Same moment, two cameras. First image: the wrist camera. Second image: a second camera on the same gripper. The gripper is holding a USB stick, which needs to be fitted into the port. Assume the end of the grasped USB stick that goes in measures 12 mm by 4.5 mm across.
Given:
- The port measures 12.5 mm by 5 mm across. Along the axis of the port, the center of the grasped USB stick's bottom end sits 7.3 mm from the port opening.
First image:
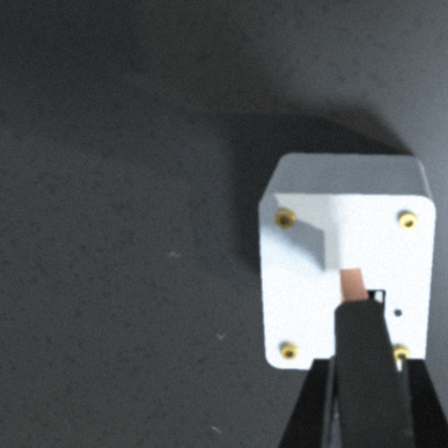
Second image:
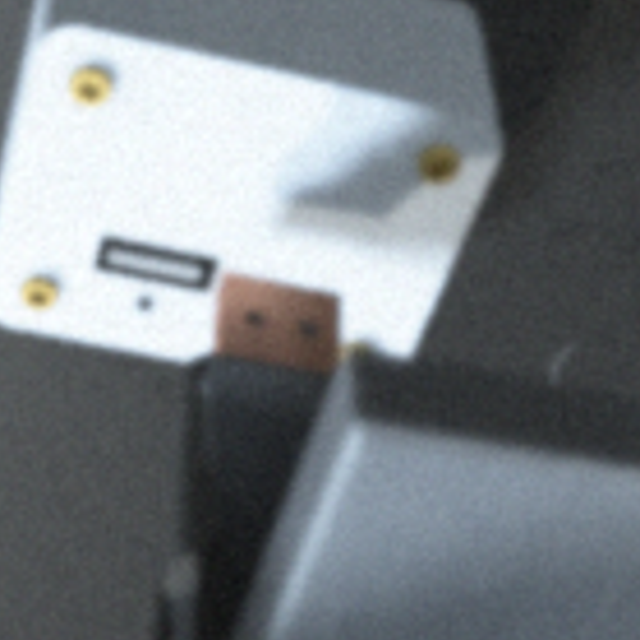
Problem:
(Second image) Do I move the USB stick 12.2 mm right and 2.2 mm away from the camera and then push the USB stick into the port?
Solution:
No. That move goes the wrong way. Tilt the USB stick's back end 3° right and 8° towards the camera, pivoting on its tip. Move the USB stick 12.2 mm left and 2.2 mm away from the camera. Then push it straight in.

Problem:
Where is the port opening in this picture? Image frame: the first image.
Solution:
(374, 312)

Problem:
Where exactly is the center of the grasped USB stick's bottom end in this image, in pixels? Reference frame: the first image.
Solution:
(350, 292)

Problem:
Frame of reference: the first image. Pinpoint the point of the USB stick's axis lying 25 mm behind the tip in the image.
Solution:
(369, 410)

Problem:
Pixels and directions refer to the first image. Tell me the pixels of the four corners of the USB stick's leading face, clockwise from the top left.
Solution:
(338, 268), (361, 266), (361, 315), (339, 317)

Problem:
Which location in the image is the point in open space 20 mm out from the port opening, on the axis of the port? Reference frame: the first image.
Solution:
(376, 393)

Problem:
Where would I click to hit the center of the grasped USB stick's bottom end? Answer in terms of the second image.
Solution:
(277, 293)

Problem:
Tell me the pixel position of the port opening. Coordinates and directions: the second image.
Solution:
(156, 263)

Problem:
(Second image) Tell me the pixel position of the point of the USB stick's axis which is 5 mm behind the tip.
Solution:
(276, 333)

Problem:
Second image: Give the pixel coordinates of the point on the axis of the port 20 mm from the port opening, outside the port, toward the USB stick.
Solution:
(151, 399)

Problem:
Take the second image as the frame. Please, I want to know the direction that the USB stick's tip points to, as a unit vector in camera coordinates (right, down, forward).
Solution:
[0.05, -0.80, 0.59]

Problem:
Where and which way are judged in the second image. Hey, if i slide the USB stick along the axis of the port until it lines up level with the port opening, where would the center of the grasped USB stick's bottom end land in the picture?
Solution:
(276, 246)

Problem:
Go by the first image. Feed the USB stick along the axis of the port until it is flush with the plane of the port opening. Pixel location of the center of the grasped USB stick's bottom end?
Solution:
(351, 268)

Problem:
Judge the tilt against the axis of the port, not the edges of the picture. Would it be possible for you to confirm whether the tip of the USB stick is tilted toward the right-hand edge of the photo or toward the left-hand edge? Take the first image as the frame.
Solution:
It is tilted toward the left-hand edge.
